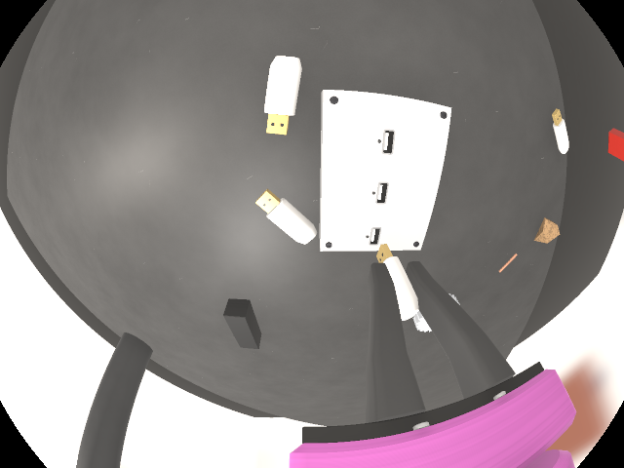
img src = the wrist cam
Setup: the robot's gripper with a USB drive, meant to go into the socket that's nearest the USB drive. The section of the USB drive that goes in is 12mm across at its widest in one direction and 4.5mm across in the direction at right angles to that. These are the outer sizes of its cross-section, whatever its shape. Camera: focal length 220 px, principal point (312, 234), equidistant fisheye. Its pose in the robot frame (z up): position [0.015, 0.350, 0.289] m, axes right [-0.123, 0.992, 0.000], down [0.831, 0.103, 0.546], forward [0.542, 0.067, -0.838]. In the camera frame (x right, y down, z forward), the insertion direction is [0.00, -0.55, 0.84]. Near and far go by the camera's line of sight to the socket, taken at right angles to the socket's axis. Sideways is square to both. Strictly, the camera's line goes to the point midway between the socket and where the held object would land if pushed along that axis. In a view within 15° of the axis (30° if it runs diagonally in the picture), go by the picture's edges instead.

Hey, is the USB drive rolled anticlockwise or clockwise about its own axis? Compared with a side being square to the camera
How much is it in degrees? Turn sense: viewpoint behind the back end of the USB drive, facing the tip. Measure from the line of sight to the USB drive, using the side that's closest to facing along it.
clockwise, 30°
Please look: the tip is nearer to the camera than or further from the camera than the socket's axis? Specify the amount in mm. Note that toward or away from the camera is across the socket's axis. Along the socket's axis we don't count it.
further, 5.7 mm
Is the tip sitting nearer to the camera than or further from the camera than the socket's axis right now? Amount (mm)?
further, 5.7 mm
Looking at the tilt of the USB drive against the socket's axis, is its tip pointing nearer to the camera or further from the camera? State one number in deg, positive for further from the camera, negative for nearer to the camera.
-17
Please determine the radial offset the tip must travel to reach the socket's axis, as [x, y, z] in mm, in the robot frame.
[-4.4, -3.6, 0.0]
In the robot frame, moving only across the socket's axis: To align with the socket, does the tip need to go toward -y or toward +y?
-y
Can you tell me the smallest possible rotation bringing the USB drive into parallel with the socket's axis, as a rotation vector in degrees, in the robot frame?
[12, -12, 0]
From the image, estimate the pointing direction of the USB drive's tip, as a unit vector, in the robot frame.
[-0.21, -0.20, -0.96]
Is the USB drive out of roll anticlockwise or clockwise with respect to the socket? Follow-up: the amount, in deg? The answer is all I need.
0°
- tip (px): (381, 249)
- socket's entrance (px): (375, 236)
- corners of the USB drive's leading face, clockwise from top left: (380, 244), (386, 243), (382, 255), (376, 256)
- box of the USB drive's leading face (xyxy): [376, 243, 386, 256]
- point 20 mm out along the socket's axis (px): (382, 255)
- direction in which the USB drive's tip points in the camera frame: [-0.18, -0.71, 0.68]
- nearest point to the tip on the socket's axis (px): (378, 243)
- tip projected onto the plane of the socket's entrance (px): (378, 242)
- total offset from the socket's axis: 5.7 mm
